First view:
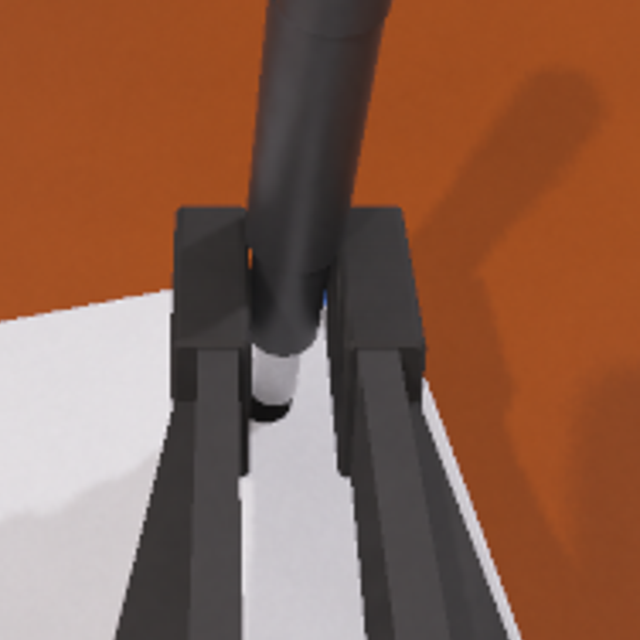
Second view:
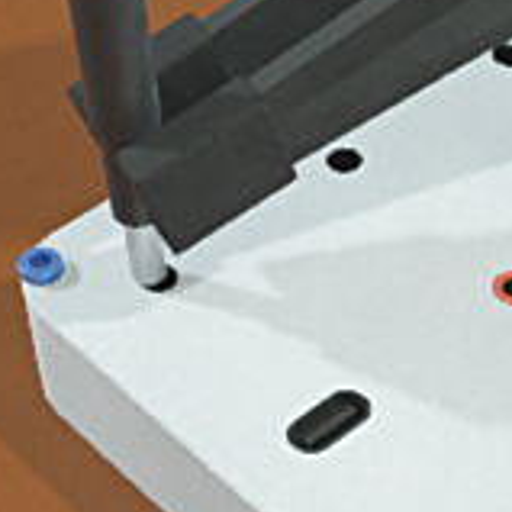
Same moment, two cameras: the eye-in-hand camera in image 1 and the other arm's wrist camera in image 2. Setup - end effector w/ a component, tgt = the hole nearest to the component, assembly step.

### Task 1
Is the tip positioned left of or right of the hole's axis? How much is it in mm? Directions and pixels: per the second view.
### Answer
left, 1.5 mm
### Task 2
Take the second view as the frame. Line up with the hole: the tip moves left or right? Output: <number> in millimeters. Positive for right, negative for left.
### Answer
1.5
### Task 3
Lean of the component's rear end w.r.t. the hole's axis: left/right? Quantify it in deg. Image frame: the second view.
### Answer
left, 1 deg
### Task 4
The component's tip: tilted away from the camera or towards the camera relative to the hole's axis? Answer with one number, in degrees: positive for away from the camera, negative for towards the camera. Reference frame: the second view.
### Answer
-3
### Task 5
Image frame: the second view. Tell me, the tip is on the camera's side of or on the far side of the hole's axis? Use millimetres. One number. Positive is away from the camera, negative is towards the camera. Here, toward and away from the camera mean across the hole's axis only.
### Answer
0.4
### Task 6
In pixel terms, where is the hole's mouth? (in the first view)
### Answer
(265, 399)
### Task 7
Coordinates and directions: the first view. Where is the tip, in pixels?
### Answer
(273, 386)
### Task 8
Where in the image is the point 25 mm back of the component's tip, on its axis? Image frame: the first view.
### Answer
(291, 258)
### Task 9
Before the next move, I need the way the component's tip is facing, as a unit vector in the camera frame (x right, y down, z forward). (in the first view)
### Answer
[-0.03, 0.66, 0.75]
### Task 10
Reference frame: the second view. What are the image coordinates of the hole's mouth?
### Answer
(158, 278)
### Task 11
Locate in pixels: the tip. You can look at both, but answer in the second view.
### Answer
(148, 273)
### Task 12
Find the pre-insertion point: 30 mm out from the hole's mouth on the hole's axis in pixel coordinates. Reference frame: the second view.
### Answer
(140, 127)
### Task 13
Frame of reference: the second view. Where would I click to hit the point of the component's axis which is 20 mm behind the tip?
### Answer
(132, 171)
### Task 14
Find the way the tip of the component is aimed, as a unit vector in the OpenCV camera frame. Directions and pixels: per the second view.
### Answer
[0.01, 0.66, 0.75]
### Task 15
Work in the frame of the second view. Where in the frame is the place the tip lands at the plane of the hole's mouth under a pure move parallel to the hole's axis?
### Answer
(149, 277)
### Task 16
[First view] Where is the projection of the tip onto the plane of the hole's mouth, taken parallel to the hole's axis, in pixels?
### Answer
(272, 390)
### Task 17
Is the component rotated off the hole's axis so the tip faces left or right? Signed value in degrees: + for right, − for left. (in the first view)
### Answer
-3
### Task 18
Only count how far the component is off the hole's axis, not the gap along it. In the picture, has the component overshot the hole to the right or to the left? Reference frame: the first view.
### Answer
It has overshot to the right.
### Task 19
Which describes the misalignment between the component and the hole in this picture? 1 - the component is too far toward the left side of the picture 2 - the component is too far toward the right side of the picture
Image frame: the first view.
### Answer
2
